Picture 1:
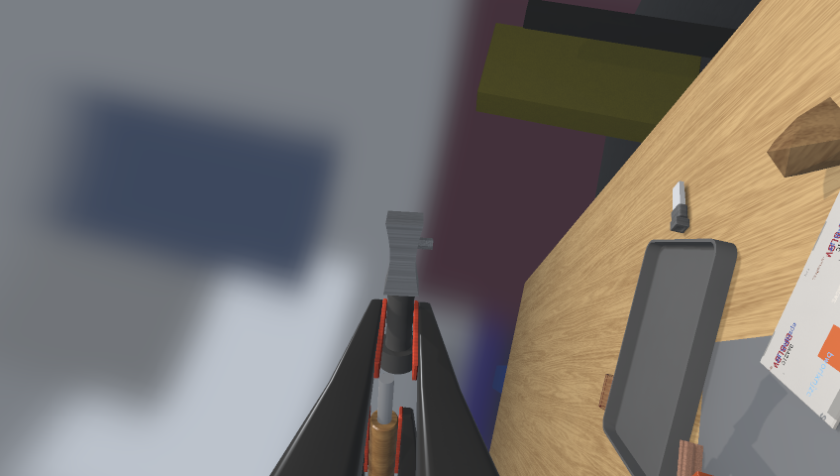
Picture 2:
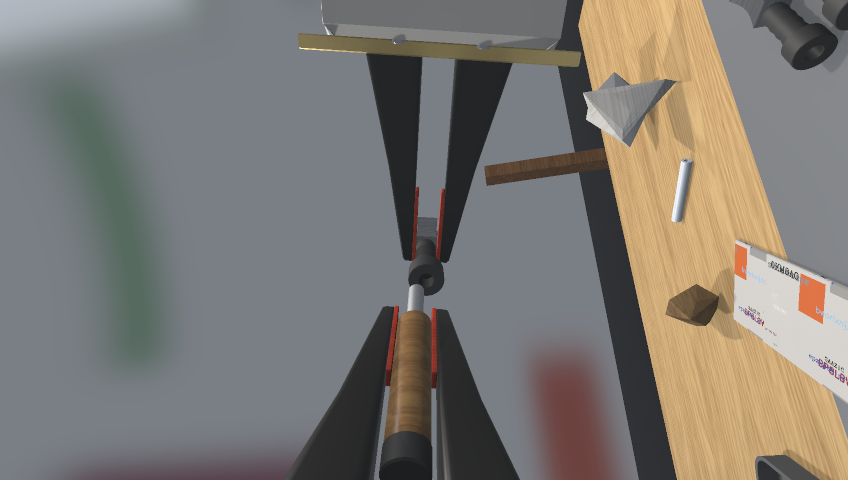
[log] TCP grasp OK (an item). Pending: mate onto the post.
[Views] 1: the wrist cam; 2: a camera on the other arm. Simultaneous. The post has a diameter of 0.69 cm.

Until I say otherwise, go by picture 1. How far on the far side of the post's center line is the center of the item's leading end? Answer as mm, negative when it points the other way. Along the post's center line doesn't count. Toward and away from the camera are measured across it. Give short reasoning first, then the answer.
Picture 1: leading end at (397, 361), post at (386, 378)
Picture 2: leading end at (426, 280), post at (416, 290)
Let g be the gap along the axis, d the offset away from picture 1's camera, and s the offset to the right in picture 1
s ≈ 4.4 mm
In picture 1 it looks 7.3 mm out along the axis: 0.73 g + 0.69 d - 0.01 s = 7.3
In picture 2 it looks 5.1 mm out along the axis: 0.52 g - 0.85 d - 0.01 s = 5.1
Solving: g = 10.0 mm, d = 0.1 mm
Answer: 0.1

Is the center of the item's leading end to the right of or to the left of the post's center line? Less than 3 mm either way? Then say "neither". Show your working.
Leading end at (397, 361), post at (386, 378)
Gap along the axis ≈ 10.0 mm
Pushed straight on, it lands at (396, 378)
Its miss has a component of 9.7 px to the right
Scale that way ≈ 2.24 px/mm
Offset = 9.7 / 2.24 = 4.3 mm
Answer: Right
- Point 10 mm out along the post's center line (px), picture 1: (387, 360)
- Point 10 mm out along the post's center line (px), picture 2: (417, 279)
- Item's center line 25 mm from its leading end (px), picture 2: (425, 257)
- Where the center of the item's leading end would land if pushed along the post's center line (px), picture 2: (426, 291)

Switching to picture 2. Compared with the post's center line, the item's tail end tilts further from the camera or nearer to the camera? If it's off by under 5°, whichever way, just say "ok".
ok
